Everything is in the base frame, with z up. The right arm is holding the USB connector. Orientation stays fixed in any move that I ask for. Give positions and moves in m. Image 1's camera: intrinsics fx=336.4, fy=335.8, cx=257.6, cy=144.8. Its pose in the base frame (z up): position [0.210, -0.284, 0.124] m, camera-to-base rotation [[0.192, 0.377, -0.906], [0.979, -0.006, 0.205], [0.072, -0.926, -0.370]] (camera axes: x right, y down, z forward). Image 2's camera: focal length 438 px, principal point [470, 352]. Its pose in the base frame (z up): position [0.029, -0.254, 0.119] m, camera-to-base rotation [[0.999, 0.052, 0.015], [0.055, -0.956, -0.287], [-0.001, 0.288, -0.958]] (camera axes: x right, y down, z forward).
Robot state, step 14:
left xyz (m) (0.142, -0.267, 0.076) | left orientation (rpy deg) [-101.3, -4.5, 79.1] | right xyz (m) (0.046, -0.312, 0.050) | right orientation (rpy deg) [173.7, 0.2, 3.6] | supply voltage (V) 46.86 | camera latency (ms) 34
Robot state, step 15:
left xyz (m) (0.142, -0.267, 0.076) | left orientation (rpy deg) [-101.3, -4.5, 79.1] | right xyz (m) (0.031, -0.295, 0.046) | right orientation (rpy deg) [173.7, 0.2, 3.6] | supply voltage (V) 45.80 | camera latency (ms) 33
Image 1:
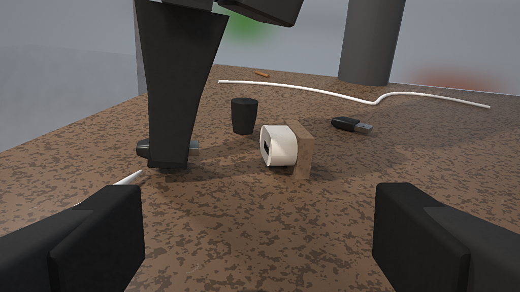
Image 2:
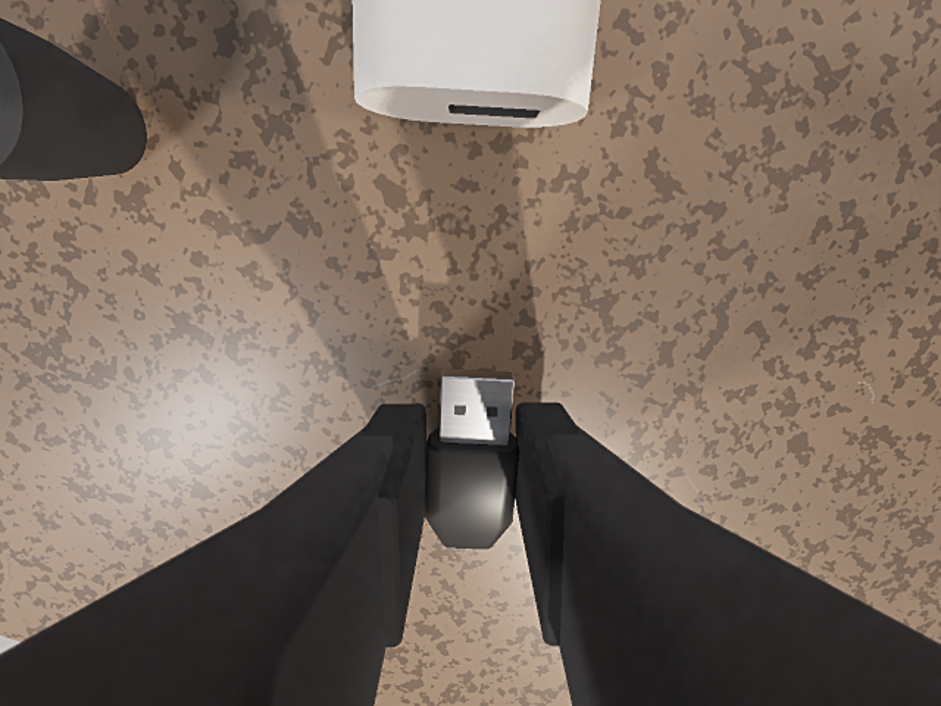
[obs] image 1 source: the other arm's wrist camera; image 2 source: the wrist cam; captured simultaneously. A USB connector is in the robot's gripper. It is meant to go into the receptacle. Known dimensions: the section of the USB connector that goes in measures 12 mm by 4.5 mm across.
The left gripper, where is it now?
(0.142, -0.267, 0.076)

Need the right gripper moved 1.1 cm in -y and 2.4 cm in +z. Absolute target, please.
(0.031, -0.306, 0.070)

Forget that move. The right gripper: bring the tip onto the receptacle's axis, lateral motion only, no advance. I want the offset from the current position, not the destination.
(0.000, 0.000, 0.000)
